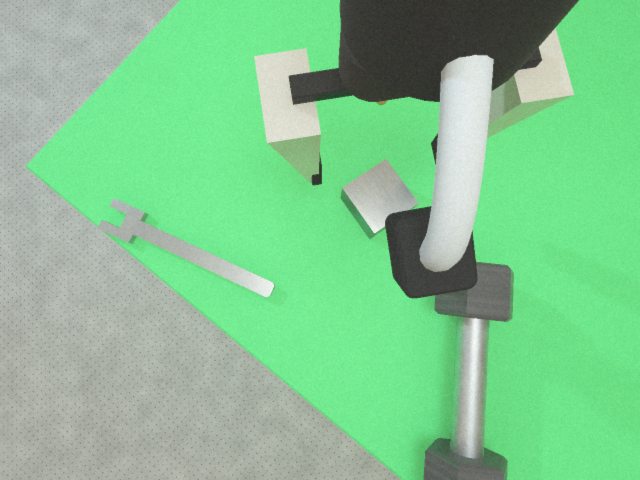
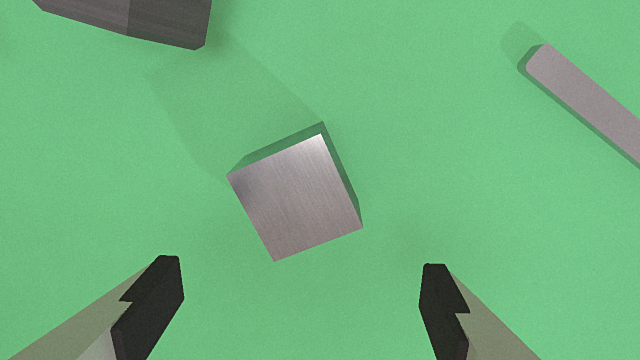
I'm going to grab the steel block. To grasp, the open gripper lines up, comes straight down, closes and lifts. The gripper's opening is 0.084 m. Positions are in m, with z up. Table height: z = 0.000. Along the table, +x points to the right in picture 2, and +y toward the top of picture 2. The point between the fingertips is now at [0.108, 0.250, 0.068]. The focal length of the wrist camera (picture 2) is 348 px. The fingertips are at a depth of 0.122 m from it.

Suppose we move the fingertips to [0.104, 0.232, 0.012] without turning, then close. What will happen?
It slips out as the fingers close.

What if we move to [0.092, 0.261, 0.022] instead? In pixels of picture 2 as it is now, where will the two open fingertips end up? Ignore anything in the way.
[184, 200] and [362, 205]

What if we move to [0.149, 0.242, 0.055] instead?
[301, 279] and [518, 286]

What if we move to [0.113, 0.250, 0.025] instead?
[229, 224] and [408, 229]

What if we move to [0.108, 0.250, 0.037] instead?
[211, 236] and [403, 242]

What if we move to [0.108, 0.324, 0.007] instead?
[217, 60] and [403, 62]
